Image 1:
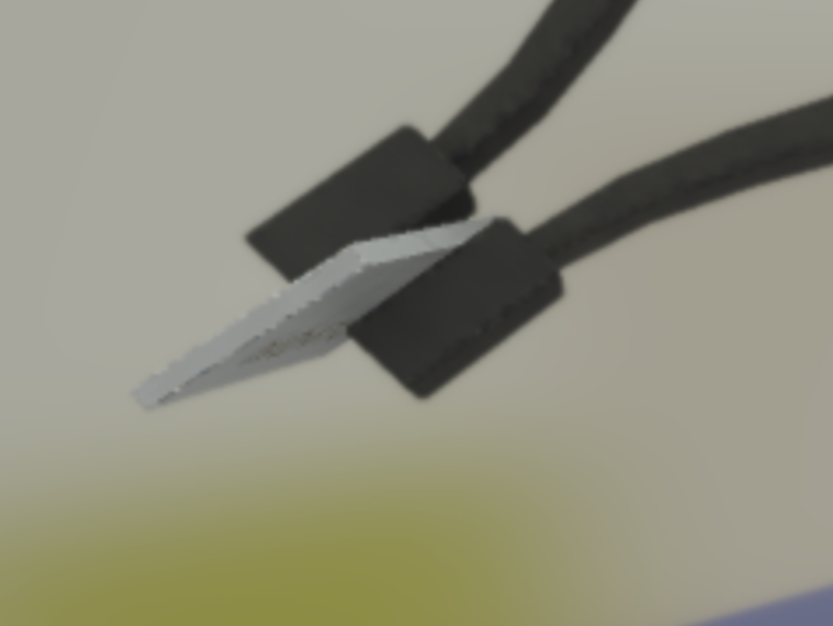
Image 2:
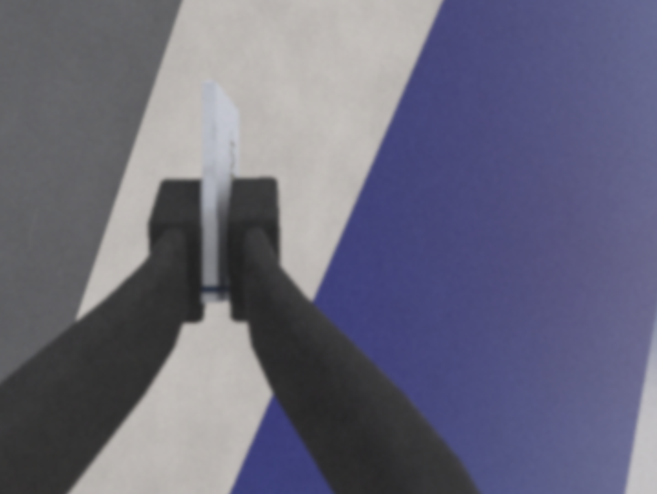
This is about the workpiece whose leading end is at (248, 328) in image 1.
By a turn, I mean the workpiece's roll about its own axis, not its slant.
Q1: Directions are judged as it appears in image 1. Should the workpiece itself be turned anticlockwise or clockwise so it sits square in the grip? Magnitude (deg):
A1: 6° anticlockwise

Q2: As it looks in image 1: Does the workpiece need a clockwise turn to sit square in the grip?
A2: no

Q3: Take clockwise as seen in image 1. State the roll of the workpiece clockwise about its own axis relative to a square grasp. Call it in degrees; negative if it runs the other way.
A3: 6
